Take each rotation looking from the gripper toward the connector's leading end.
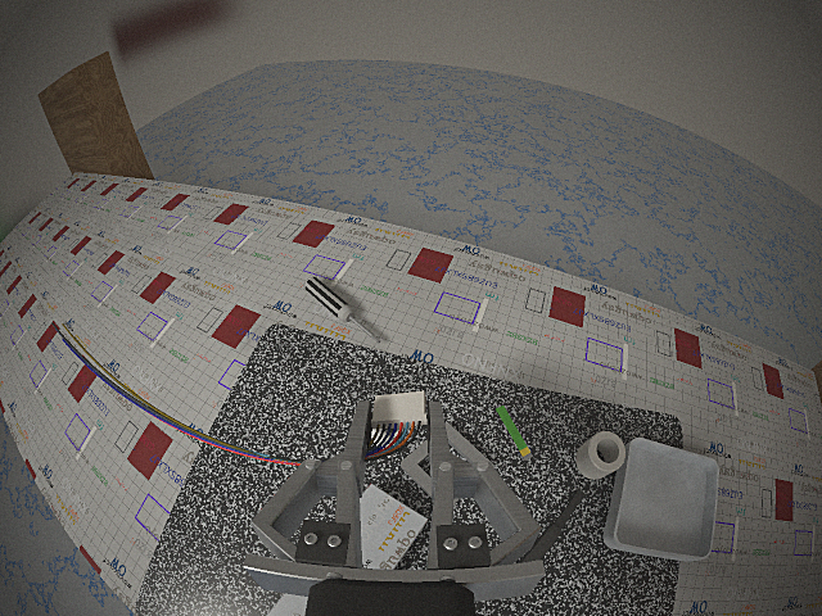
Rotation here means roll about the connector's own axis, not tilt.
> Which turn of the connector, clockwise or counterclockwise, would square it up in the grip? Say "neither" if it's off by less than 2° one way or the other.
clockwise
